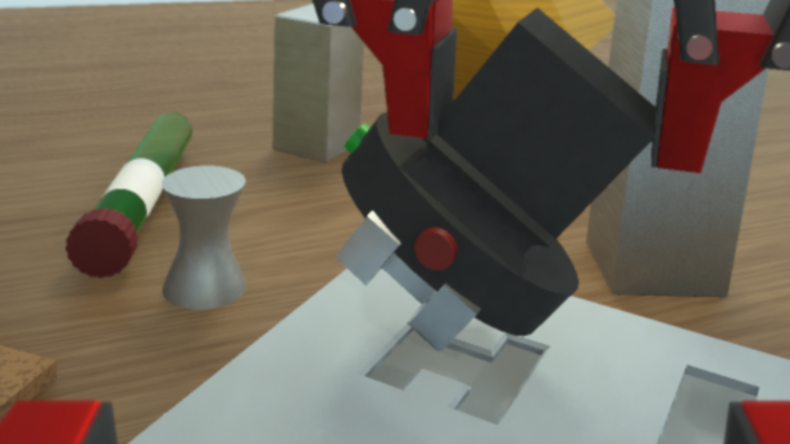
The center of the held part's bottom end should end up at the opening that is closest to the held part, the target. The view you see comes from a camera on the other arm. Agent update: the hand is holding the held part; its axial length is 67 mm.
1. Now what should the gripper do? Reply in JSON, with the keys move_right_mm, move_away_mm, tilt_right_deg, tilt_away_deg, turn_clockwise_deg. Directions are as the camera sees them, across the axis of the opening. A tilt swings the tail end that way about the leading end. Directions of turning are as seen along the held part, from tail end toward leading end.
{"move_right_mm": 12.1, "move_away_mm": -10.0, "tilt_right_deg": -31, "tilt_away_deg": 12, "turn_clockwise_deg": 5}
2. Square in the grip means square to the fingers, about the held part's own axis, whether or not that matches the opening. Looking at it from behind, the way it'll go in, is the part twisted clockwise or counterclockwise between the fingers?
clockwise
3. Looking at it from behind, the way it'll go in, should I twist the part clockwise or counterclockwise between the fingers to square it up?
counterclockwise
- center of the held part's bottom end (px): [411, 274]
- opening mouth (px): [457, 359]
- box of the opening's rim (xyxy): [365, 312, 543, 415]
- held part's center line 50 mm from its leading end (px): [541, 127]
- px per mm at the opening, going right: 4.4
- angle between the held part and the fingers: 34 deg
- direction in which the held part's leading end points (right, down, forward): [-0.55, 0.71, 0.43]
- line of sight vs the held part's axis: 55 deg
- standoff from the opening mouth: 15.1 mm
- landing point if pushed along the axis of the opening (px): [407, 330]
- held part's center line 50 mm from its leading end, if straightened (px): [425, 70]
